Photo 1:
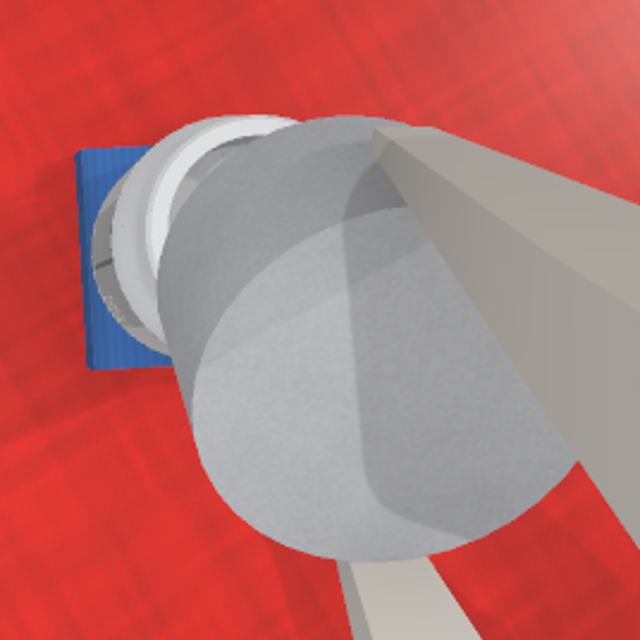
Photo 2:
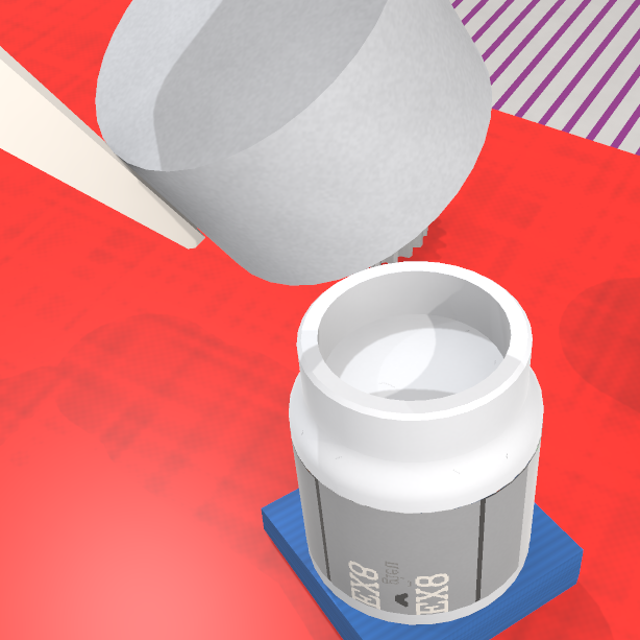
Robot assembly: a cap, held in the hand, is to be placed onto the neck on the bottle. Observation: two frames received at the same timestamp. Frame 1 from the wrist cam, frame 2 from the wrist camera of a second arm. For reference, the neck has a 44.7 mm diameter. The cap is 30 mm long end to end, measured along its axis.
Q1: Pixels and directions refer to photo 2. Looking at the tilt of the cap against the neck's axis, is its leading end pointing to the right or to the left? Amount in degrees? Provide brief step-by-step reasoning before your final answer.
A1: Leading end at [345, 148]
20 mm back along its center line: [276, 64]
If it were straight, that would be at [337, 27]
The difference has a component of 61.2 px to the left
At about 6.92 px/mm, that's 61.2 / 6.92 = 8.8 mm
Its rear end leans asin(8.8 / 20) = 26° that way, so its leading end points to the right
=> right, 26°
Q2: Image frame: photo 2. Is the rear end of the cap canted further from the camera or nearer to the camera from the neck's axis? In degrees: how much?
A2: nearer, 15°
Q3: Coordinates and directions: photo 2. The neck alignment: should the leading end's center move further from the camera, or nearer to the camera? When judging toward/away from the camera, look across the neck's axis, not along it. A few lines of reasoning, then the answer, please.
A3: Photo 2: leading end at [345, 148], neck at [413, 331]
Photo 1: leading end at [328, 278], neck at [265, 231]
Let g be the gap along the axis, d the offset away from photo 2's camera, and s the offset to the right in photo 2
s ≈ -10.2 mm
In photo 2 it looks 29.3 mm out along the axis: 0.74 g + 0.67 d + 0.02 s = 29.3
In photo 1 it looks 6.4 mm out along the axis: 0.28 g - 0.66 d + 0.7 s = 6.4
Solving: g = 42.2 mm, d = -2.6 mm
=> further
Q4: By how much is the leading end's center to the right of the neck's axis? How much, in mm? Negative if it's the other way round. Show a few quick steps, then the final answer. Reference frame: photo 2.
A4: Leading end at [345, 148], neck at [413, 331]
Gap along the axis ≈ 42.1 mm
Pushed straight on, it lands at [359, 344]
Its miss has a component of 54.2 px to the left
Scale that way ≈ 5.3 px/mm
Offset = 54.2 / 5.3 = 10.2 mm
=> -10.2
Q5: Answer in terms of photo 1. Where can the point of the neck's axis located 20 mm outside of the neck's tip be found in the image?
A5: [298, 221]
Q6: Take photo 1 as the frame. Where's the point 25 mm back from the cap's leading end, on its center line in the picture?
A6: [387, 374]
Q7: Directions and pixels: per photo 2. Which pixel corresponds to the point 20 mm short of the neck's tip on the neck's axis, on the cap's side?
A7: [411, 246]
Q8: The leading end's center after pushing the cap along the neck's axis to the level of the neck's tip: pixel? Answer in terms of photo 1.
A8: [252, 287]
